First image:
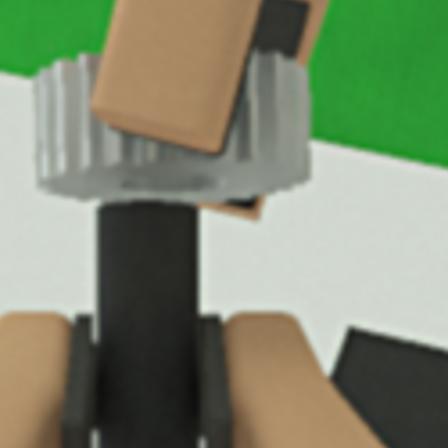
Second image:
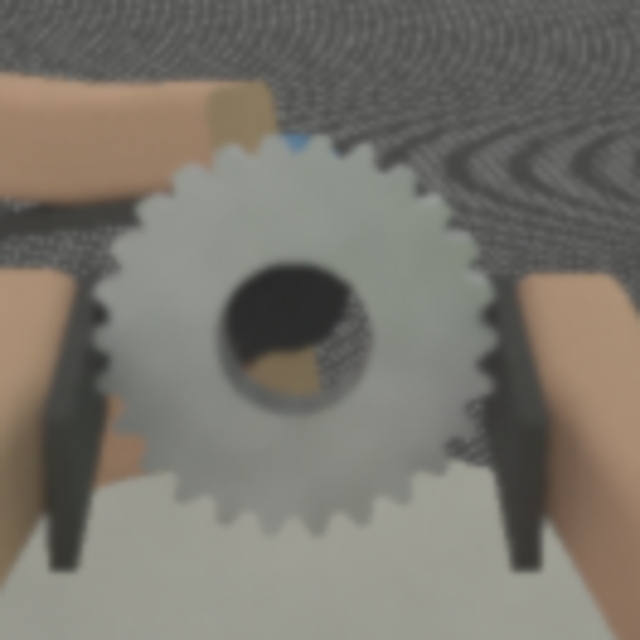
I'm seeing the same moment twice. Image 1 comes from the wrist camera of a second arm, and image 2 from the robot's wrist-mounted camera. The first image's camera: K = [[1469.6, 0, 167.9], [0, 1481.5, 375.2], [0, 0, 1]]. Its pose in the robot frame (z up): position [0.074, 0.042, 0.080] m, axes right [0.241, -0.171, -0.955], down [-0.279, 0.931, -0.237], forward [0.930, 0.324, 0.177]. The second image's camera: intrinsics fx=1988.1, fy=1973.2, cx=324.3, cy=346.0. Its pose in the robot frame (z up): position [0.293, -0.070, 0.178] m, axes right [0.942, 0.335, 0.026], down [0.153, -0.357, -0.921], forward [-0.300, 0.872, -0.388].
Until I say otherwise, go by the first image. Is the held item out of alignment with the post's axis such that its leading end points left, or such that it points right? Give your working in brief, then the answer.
Leading end at (173, 184)
10 mm back along its center line: (171, 98)
If it were straight, that would be at (173, 98)
The difference has a component of 2.5 px left
At about 8.56 px/mm, that's 2.5 / 8.56 = 0.3 mm
Its back end leans asin(0.3 / 10) = 2° that way, so its leading end points right
Answer: right

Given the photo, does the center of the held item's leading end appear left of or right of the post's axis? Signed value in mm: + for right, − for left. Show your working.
Leading end at (173, 184), post at (147, 208)
Gap along the axis ≈ 3.0 mm
Pushed straight on, it lands at (173, 210)
Its miss has a component of 25.9 px right
Scale that way ≈ 8.62 px/mm
Offset = 25.9 / 8.62 = 3.0 mm
Answer: 3.0

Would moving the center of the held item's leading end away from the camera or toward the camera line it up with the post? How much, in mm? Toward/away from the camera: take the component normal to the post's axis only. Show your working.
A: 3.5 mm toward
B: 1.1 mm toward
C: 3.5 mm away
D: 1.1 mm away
Leading end at (173, 184), post at (147, 208)
Gap along the axis ≈ 3.0 mm
Pushed straight on, it lands at (173, 210)
Its miss has a component of 1.6 px away from the camera
Scale that way ≈ 1.46 px/mm
Offset = 1.6 / 1.46 = 1.1 mm
Answer: B
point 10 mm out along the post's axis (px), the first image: (147, 122)
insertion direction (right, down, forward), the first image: [0.00, 1.00, -0.06]
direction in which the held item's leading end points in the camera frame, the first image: [0.03, 1.00, -0.04]
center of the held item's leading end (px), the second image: (298, 322)
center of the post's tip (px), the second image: (280, 285)
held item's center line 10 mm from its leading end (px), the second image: (294, 336)
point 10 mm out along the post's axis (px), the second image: (279, 299)
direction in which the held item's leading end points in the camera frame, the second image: [0.01, -0.12, 0.99]
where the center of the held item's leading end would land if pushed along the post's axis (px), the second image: (298, 317)

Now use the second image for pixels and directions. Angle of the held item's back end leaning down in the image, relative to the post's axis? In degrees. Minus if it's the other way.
-1

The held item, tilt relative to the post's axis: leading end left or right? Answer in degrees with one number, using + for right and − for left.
1
